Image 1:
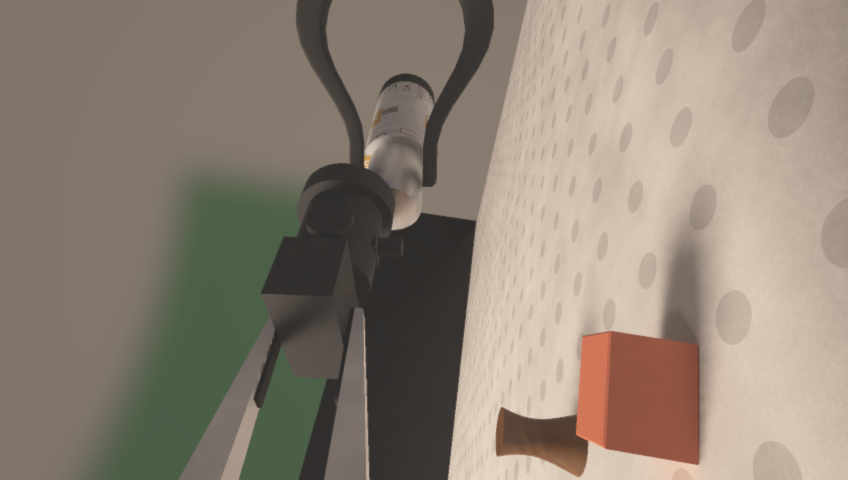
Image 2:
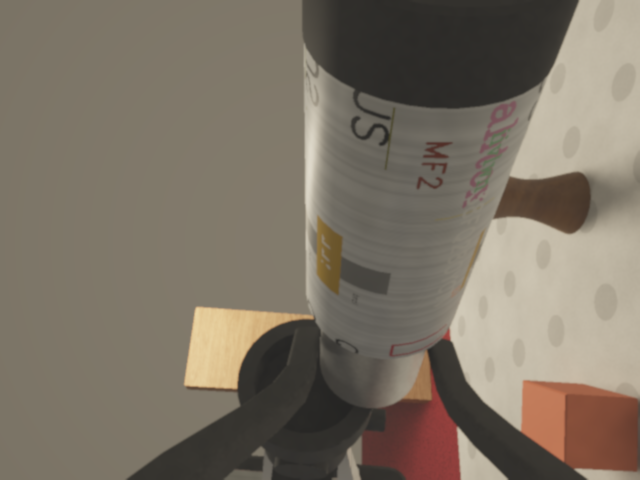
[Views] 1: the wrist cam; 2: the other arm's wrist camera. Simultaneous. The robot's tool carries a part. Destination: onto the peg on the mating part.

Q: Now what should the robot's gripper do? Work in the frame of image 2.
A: Tilt the part's rear end 3° closer to the camera, pivoting on its leading end. Move the part 15 mm right and 5 mm farther from the camera. Then push it straight on.
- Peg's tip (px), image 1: (390, 209)
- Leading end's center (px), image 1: (349, 200)
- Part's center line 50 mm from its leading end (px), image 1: (321, 303)
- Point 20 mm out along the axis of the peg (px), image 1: (384, 242)
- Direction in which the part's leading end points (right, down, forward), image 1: [0.05, -0.69, 0.72]
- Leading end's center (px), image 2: (307, 379)
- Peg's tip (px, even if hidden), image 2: (368, 364)
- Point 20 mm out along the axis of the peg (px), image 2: (362, 396)
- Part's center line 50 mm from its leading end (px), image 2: (306, 439)
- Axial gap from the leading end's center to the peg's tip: 2 mm
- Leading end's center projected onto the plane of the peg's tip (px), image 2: (307, 376)
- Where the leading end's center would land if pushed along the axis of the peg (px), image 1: (350, 198)
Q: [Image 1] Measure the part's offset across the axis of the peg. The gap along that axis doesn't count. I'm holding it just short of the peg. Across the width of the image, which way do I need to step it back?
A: To the right.
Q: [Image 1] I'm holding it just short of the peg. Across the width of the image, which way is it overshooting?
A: To the left.
